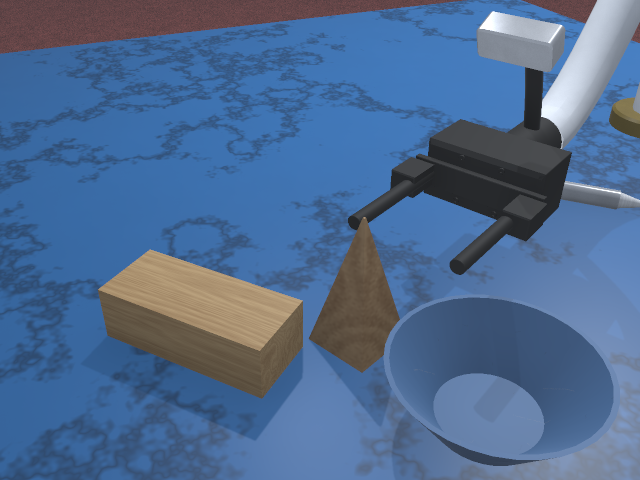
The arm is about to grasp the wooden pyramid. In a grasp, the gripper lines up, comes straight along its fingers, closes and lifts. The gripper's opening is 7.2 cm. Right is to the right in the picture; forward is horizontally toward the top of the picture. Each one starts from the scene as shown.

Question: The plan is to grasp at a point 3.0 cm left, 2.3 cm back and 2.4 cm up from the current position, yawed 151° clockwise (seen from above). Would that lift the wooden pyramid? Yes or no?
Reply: No

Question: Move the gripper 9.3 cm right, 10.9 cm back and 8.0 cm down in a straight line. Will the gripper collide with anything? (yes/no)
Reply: yes

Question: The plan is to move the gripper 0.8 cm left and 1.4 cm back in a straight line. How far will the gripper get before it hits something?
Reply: All the way

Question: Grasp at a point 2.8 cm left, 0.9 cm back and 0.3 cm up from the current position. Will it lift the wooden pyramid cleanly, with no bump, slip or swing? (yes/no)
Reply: yes

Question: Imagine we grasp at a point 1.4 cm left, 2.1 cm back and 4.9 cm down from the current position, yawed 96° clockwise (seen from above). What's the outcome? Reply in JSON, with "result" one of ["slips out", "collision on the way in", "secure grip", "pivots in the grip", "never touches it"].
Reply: {"result": "collision on the way in"}

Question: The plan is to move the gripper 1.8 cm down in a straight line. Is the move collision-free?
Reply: Yes.
